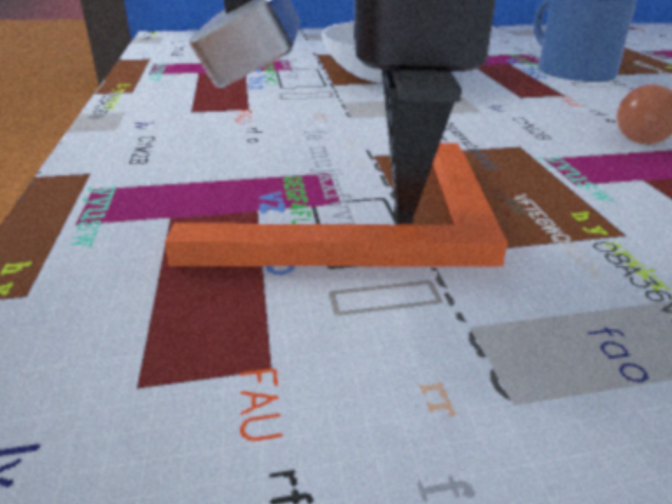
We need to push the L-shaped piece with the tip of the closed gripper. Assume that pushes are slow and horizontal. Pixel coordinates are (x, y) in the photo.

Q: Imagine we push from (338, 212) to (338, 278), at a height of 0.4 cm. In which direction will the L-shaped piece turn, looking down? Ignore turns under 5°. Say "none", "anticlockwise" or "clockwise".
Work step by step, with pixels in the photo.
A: In the photo, it goes mostly down.
The center of mass is at (392, 219). Projected to the push's height, it's at (392, 224).
The push's line passes left of the center of mass.
Pushing down, left of the center of mass, turns it counterclockwise.
Answer: anticlockwise
